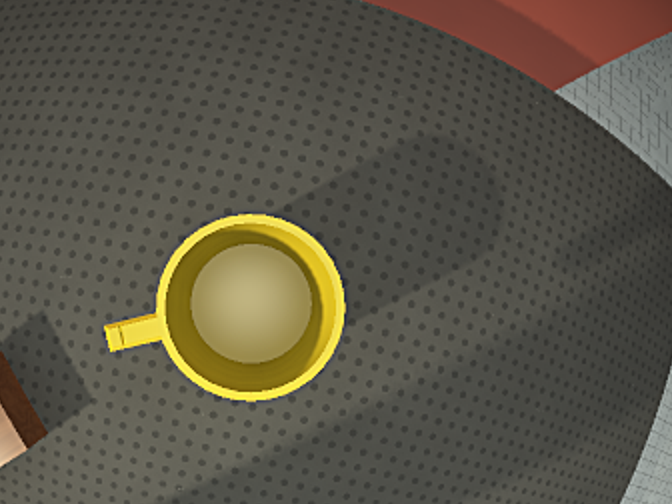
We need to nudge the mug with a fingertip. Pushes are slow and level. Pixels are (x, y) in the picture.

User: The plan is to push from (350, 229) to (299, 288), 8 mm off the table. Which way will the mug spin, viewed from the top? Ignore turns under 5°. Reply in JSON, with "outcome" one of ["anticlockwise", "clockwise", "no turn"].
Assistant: {"outcome": "clockwise"}
